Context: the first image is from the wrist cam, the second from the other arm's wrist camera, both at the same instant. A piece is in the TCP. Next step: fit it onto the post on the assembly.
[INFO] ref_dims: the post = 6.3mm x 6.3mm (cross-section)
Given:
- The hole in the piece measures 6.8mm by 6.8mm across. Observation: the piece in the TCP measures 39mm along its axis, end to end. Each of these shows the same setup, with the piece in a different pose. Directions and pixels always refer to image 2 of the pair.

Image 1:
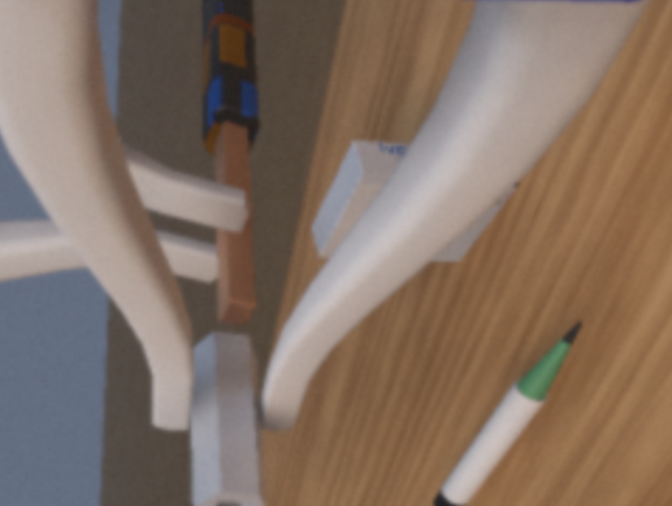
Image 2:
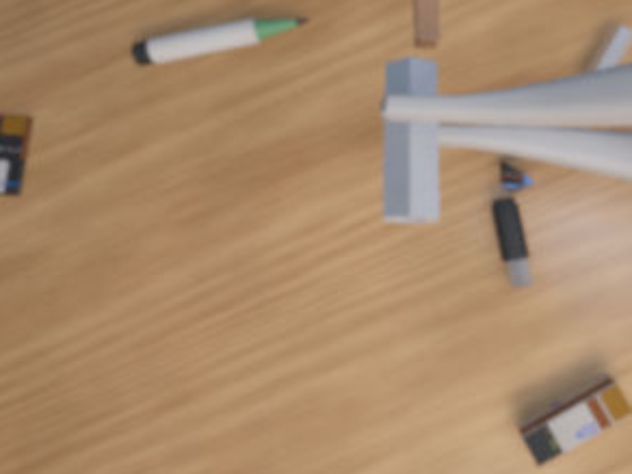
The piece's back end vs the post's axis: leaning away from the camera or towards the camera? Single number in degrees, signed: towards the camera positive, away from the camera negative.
-1

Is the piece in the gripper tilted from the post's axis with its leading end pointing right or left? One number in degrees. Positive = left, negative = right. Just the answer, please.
0

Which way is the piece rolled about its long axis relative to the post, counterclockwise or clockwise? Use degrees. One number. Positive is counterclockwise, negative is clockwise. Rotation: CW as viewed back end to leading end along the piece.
+6
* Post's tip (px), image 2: (426, 44)
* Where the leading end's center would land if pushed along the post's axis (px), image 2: (411, 41)
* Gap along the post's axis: 8 mm

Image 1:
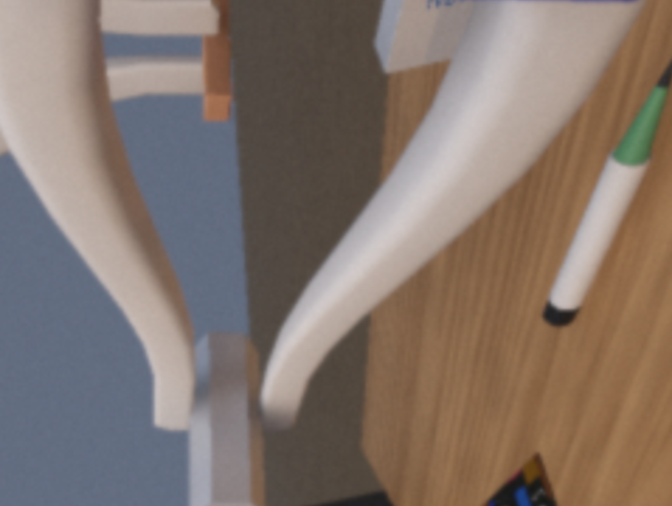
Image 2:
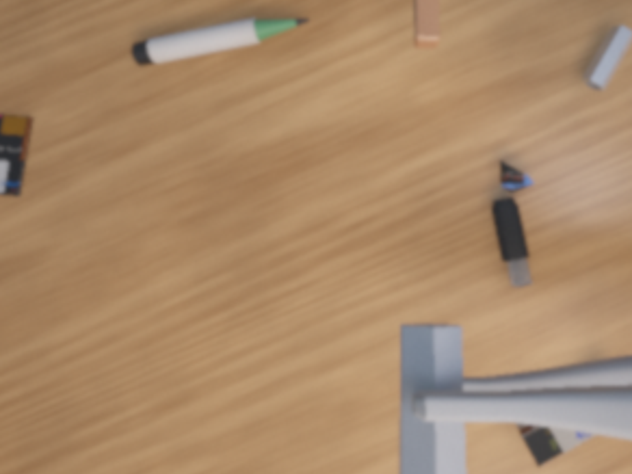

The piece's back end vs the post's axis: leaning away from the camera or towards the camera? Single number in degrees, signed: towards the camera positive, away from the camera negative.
0

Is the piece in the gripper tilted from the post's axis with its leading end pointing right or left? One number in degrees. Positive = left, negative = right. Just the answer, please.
0

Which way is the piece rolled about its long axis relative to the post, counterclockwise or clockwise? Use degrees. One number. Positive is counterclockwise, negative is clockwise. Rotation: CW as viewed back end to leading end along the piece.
0
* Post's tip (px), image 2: (426, 44)
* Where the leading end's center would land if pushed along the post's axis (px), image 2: (426, 44)
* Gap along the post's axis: 70 mm

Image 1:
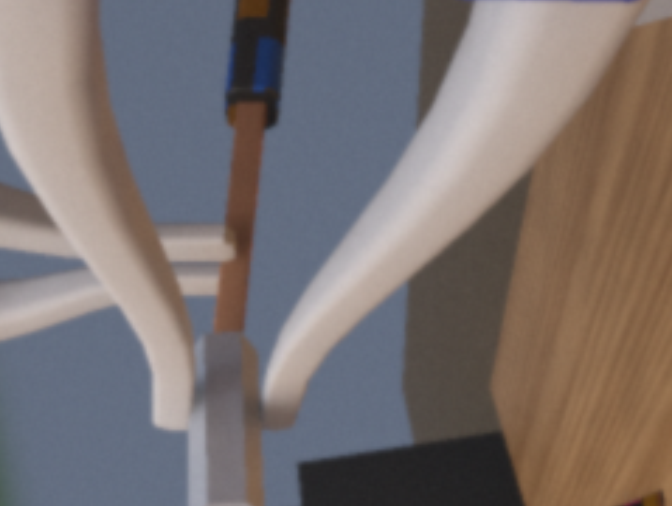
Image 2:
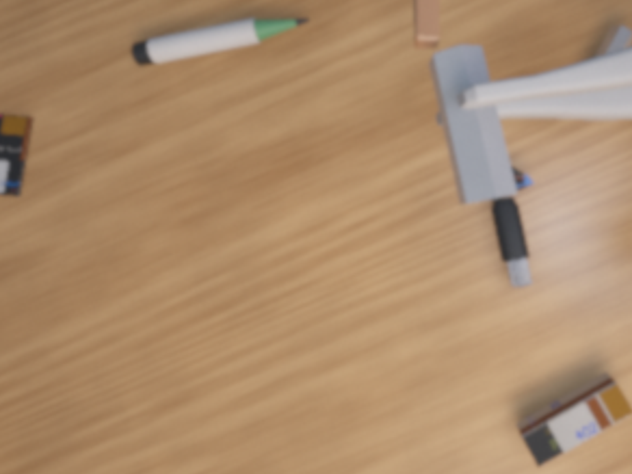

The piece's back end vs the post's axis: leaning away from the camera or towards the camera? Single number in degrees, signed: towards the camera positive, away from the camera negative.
-9

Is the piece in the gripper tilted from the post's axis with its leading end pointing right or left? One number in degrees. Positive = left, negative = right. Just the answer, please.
+11

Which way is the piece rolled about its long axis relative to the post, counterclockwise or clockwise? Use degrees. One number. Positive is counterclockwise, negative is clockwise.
-2
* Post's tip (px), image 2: (426, 44)
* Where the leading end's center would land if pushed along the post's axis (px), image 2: (454, 44)
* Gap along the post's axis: 3 mm

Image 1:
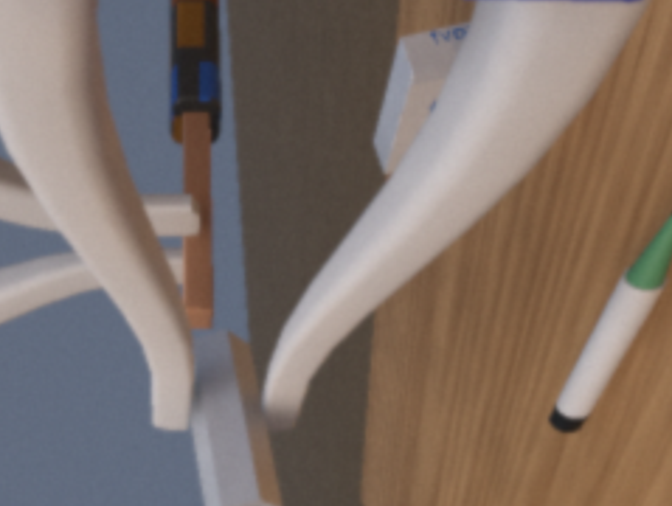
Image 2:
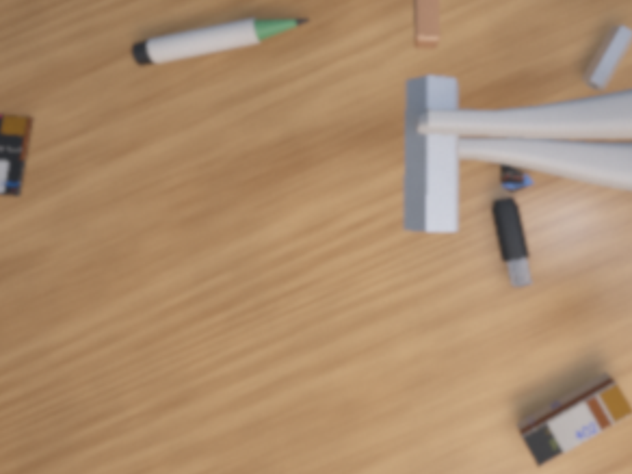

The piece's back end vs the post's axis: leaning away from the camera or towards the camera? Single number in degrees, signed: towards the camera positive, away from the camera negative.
-8

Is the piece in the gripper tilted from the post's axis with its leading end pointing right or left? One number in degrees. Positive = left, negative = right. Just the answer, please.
-1

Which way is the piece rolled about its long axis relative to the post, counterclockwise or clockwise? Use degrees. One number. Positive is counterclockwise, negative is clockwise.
+15
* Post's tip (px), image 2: (426, 44)
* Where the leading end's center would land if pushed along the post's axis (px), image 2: (432, 50)
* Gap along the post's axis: 9 mm
